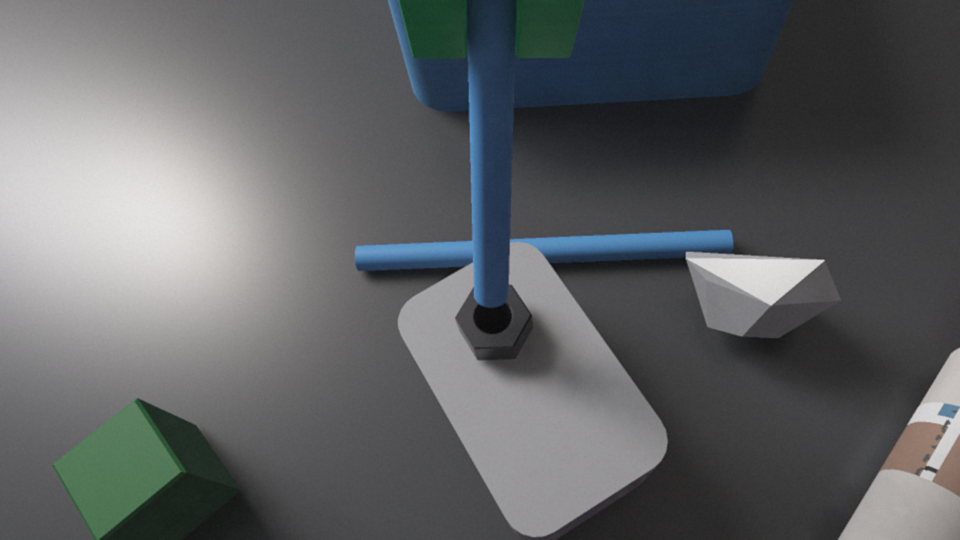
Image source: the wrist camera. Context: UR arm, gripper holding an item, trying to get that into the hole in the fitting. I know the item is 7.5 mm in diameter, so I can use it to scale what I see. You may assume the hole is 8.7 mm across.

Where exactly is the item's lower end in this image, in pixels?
(491, 294)
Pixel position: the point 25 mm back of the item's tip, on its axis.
(491, 205)
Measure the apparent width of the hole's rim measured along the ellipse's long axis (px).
37 px
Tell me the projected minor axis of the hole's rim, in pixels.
35 px
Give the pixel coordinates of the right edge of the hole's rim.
(511, 312)
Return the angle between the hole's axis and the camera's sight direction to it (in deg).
21°
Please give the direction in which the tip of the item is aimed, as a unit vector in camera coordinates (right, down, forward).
[0.01, 0.71, 0.71]
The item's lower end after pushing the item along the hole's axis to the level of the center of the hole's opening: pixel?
(495, 313)
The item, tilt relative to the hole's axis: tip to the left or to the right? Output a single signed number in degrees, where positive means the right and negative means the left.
-8
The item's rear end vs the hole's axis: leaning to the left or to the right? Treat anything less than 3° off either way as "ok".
Right
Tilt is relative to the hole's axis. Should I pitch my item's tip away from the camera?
Yes.
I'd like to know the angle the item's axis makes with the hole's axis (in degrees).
21°
